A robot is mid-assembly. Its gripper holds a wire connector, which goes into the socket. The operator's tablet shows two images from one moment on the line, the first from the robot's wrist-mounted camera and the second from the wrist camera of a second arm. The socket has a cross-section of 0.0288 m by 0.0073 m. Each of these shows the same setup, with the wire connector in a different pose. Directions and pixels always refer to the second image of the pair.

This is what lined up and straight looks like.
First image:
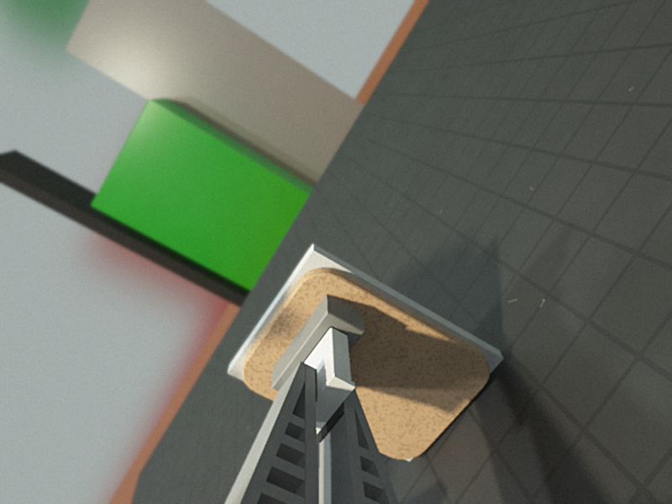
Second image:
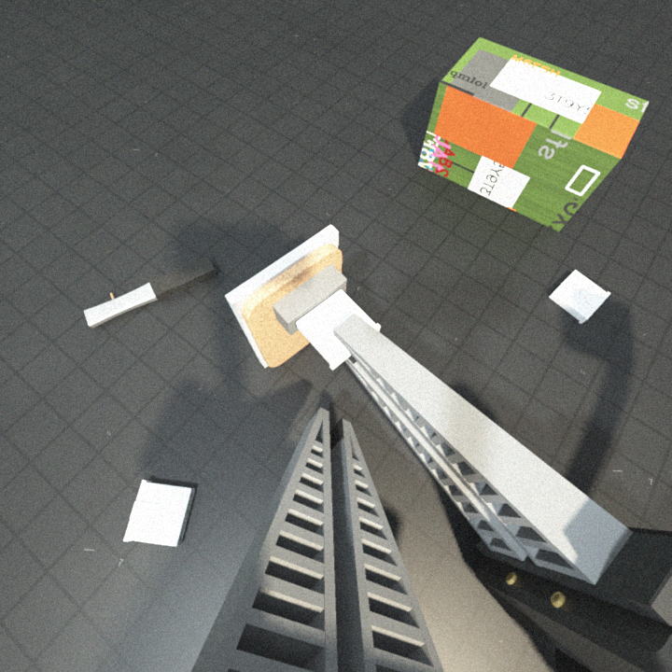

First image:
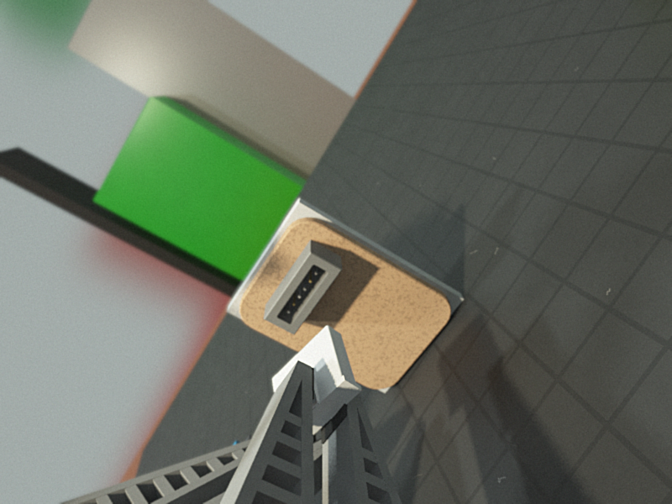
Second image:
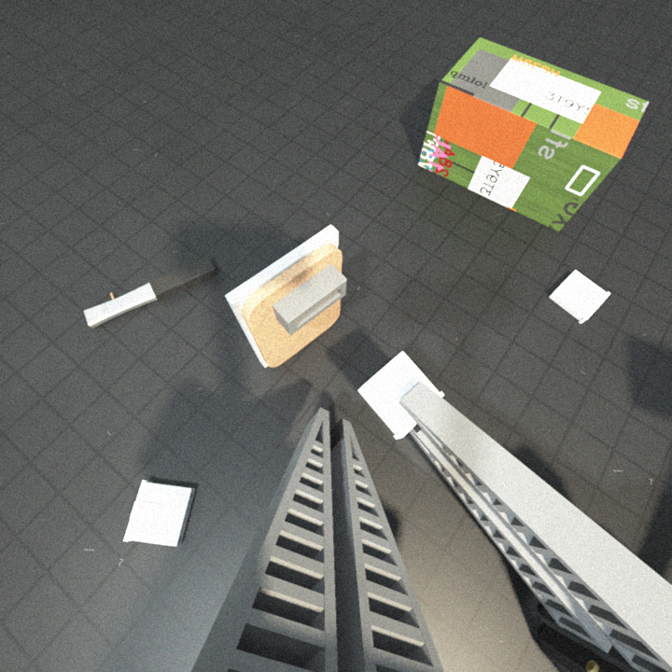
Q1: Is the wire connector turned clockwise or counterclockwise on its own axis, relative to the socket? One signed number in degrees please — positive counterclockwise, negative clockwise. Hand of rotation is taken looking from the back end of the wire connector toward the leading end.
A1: -10

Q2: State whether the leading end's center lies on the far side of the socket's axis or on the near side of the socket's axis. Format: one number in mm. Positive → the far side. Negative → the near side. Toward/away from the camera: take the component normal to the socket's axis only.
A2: 2.1

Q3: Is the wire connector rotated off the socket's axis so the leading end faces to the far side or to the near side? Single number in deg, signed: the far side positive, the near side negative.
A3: -10

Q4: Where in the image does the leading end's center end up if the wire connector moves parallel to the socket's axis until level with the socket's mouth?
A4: (321, 307)

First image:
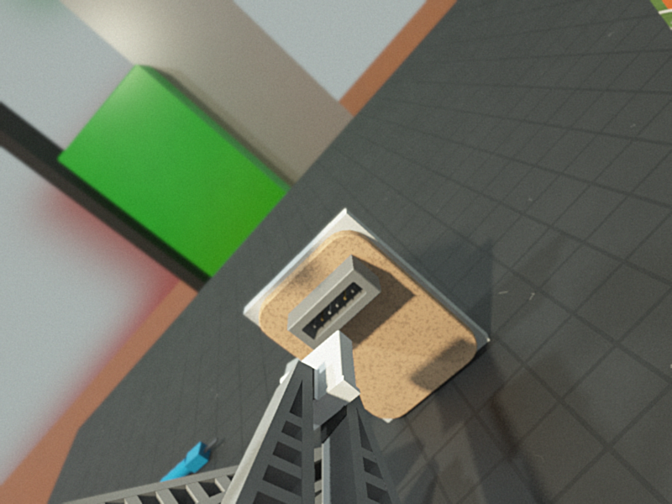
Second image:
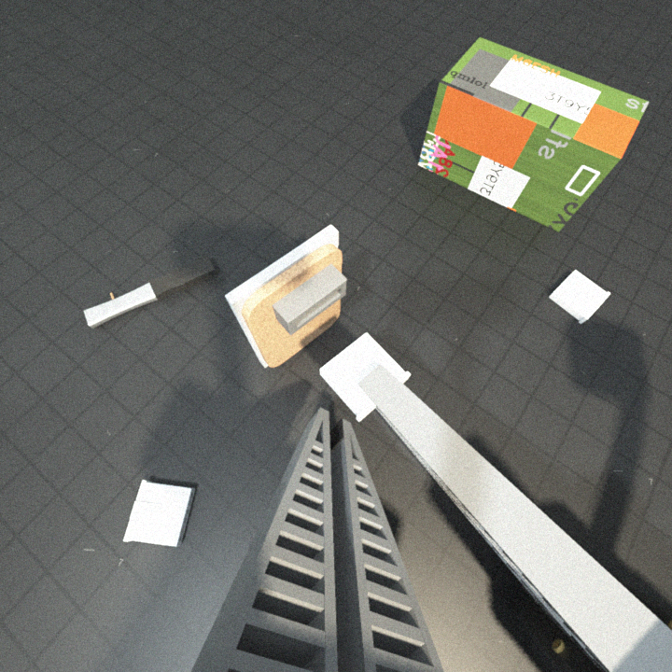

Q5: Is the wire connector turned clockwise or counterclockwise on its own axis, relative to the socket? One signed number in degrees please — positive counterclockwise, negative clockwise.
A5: -2

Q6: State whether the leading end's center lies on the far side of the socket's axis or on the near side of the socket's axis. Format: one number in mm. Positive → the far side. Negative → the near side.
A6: -4.6

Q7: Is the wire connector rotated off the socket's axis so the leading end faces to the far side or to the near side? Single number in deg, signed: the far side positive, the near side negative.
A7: 0

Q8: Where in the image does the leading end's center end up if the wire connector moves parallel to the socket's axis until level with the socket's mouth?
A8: (307, 313)
